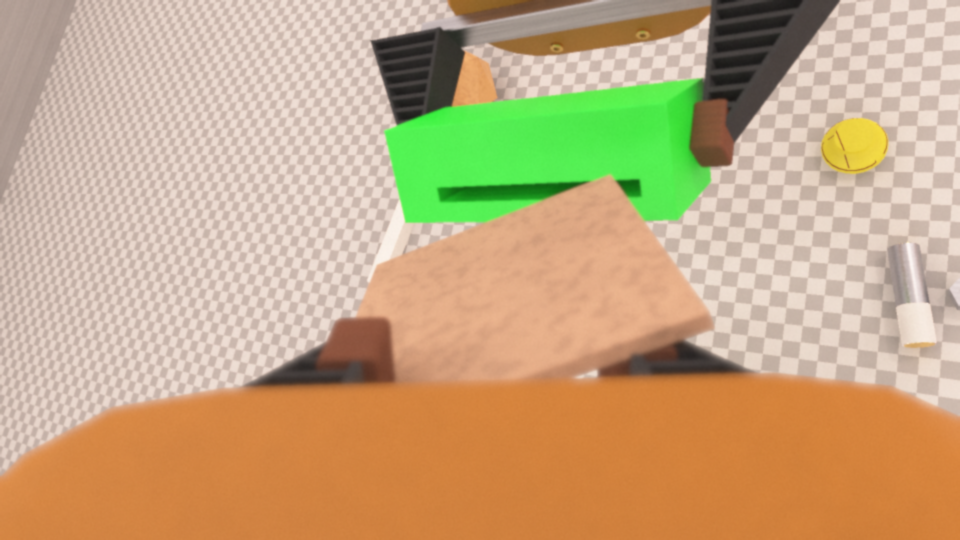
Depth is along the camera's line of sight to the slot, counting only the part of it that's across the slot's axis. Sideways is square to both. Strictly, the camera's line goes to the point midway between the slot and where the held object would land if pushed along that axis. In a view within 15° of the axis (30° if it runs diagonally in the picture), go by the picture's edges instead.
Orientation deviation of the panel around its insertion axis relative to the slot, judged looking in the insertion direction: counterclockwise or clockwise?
counterclockwise

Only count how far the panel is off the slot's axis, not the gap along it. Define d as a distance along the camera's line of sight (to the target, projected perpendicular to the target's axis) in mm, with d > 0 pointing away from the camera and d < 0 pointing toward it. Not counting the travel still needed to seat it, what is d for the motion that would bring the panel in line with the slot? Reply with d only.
3

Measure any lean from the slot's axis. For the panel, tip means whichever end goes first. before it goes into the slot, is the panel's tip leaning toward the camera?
no

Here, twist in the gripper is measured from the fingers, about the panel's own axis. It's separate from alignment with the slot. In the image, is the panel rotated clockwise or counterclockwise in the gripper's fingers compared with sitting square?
counterclockwise

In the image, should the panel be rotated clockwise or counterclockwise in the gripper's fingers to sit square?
clockwise

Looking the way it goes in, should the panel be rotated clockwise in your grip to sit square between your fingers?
Yes

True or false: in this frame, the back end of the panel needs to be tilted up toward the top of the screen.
True
